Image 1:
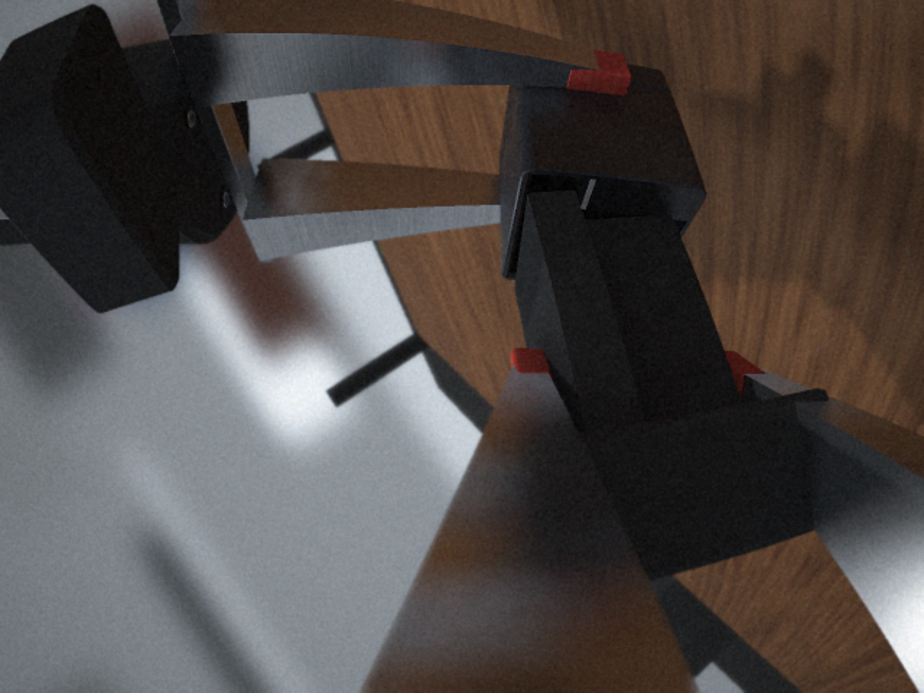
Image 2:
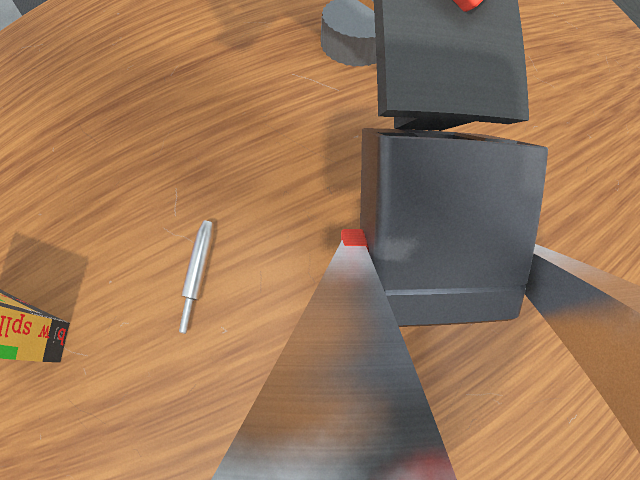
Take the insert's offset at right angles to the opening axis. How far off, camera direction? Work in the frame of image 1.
3.7 mm too close to the camera.

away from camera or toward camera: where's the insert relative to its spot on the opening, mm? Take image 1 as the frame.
toward camera, 3.7 mm

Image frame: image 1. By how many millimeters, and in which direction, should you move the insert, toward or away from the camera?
3.7 mm away from the camera

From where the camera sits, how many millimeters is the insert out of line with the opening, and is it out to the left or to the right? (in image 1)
0.8 mm, to the left

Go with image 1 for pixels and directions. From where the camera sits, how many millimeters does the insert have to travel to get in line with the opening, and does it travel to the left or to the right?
0.8 mm, to the right

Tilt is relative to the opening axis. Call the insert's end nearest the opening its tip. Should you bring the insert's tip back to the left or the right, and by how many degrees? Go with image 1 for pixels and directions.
The right, 9°

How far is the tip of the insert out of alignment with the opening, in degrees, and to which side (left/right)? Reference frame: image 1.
9 degrees, left

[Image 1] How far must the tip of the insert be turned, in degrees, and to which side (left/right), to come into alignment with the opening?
9 degrees, right

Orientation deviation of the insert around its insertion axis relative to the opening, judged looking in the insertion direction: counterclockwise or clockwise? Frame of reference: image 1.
counterclockwise

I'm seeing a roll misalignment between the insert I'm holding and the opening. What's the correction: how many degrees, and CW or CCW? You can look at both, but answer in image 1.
3° CW
